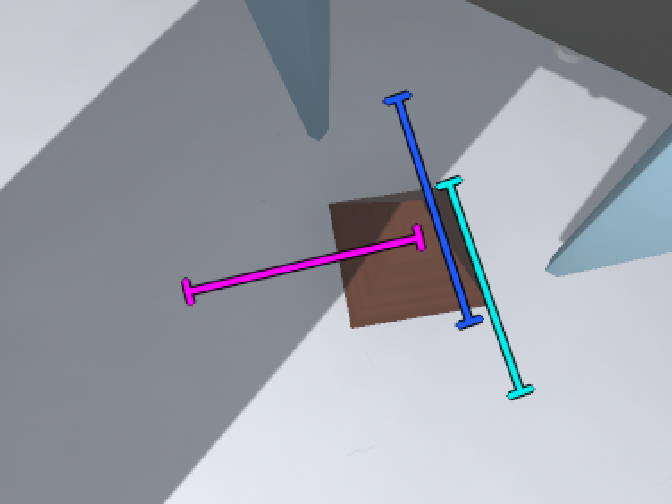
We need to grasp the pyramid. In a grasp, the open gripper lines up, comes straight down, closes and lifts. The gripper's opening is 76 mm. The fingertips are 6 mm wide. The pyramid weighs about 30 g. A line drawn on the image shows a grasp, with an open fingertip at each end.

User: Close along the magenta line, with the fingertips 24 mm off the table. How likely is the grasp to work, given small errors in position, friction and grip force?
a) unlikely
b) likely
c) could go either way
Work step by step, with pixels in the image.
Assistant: Open fingertips: (188, 291) and (419, 237)
Way in: a finger hits the pyramid at (428, 213).
Answer: a
